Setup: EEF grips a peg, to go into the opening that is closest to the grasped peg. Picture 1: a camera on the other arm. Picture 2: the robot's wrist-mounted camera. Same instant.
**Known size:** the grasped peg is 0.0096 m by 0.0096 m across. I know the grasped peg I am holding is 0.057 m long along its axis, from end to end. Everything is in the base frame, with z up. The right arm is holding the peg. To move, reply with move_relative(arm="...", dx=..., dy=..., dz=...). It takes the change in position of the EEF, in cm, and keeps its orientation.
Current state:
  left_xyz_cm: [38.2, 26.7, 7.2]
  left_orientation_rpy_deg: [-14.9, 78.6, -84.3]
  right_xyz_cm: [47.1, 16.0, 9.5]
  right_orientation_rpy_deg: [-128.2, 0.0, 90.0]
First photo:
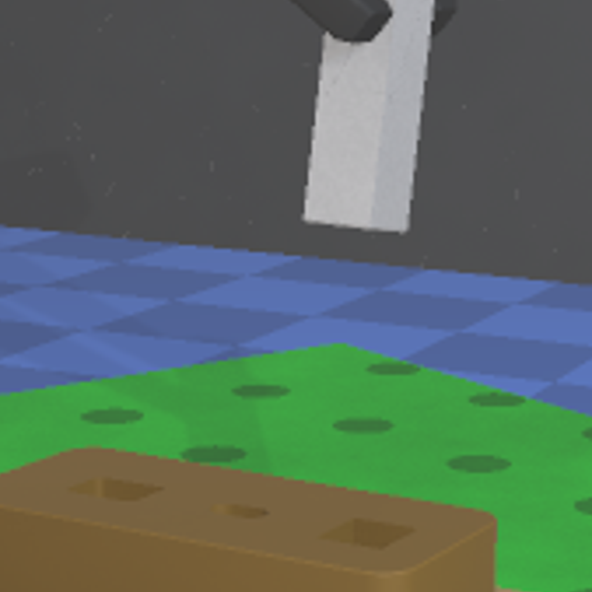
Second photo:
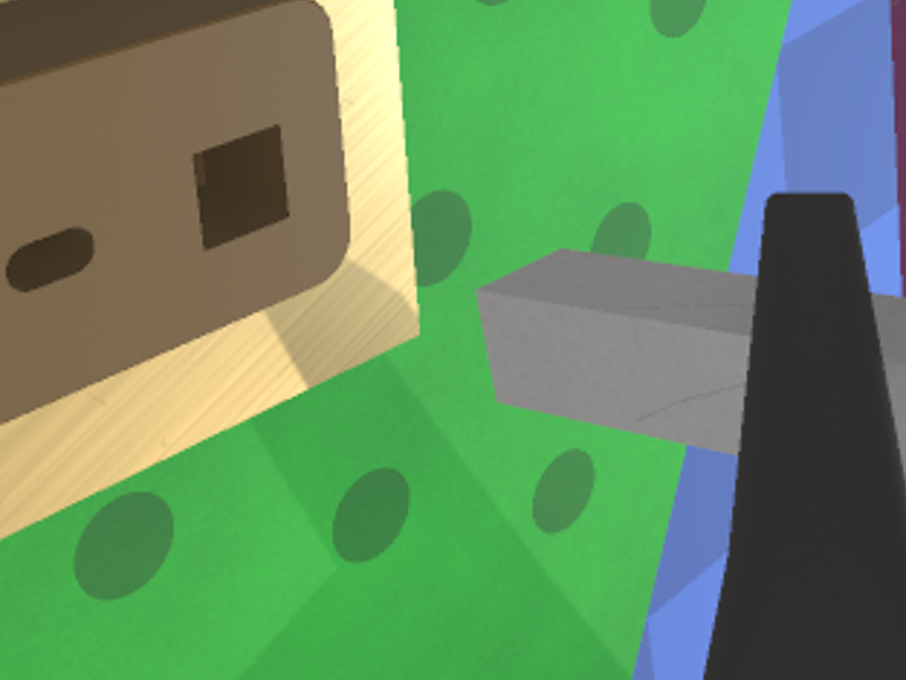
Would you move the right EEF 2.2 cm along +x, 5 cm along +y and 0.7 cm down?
move_relative(arm="right", dx=2.2, dy=5.0, dz=-0.7)
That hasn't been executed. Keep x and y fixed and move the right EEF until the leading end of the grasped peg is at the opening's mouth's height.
move_relative(arm="right", dx=0.0, dy=0.0, dz=-4.1)
